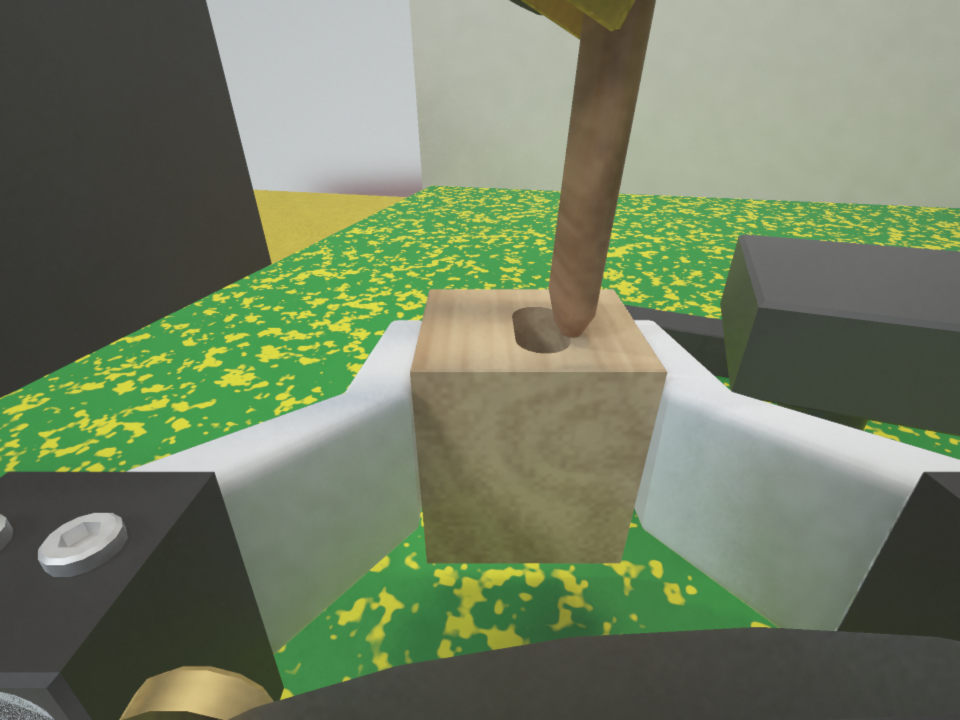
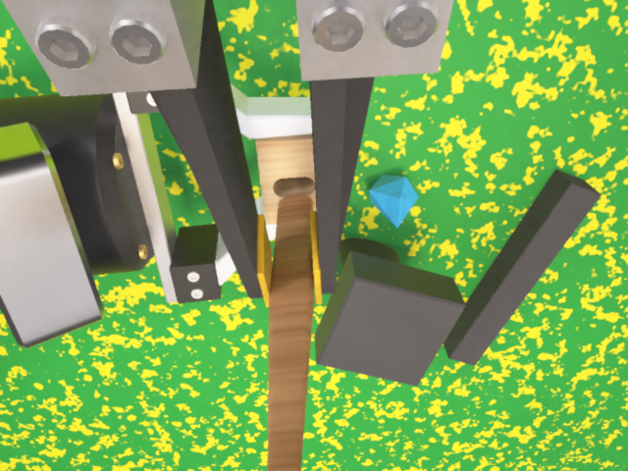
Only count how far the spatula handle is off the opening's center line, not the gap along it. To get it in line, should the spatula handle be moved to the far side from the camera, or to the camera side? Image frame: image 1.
To the camera side, 1 mm.
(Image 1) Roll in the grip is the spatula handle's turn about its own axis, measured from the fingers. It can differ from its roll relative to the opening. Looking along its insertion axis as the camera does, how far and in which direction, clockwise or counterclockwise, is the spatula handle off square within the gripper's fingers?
It's 5° counterclockwise off square in the fingers.
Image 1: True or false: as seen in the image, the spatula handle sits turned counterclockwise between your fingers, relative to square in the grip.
True
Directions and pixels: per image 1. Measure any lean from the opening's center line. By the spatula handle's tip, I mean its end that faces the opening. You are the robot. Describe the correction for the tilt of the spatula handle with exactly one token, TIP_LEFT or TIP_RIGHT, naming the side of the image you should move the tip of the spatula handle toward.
TIP_RIGHT
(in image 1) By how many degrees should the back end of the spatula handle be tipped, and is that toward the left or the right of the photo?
2°, toward the left.
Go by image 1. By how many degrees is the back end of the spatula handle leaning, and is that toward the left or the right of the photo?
2°, toward the right.
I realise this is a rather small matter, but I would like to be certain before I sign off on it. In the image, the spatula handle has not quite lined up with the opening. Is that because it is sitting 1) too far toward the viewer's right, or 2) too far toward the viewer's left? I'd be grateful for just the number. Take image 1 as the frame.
1
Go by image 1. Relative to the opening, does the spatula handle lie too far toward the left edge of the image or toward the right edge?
It lies too far toward the right edge.
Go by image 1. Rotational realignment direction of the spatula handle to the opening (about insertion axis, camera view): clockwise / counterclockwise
clockwise
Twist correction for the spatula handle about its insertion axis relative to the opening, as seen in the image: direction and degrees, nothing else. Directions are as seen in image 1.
clockwise 5°
